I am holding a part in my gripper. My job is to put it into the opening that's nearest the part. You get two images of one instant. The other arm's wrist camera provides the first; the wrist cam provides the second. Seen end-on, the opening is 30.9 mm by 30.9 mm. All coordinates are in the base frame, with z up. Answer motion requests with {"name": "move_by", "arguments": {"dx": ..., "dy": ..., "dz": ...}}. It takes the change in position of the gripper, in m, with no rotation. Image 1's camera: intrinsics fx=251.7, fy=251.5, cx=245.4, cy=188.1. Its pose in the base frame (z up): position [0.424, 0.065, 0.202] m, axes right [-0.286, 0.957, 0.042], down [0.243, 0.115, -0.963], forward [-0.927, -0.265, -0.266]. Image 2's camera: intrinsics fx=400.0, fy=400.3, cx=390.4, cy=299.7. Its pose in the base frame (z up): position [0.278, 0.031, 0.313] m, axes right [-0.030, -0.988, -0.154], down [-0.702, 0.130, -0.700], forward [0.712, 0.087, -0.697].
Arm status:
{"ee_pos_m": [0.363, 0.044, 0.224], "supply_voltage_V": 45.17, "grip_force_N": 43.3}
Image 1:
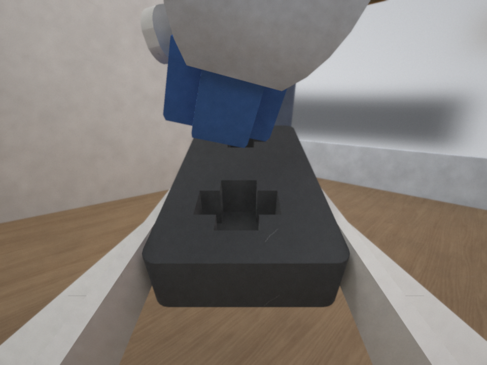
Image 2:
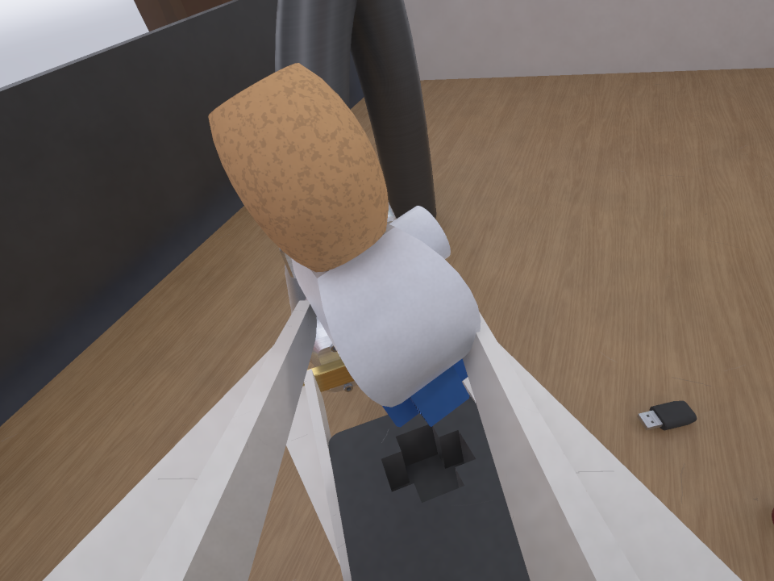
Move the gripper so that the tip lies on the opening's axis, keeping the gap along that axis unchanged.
{"name": "move_by", "arguments": {"dx": -0.002, "dy": 0.006, "dz": 0.000}}
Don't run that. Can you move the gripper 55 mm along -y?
{"name": "move_by", "arguments": {"dx": 0.000, "dy": -0.055, "dz": 0.000}}
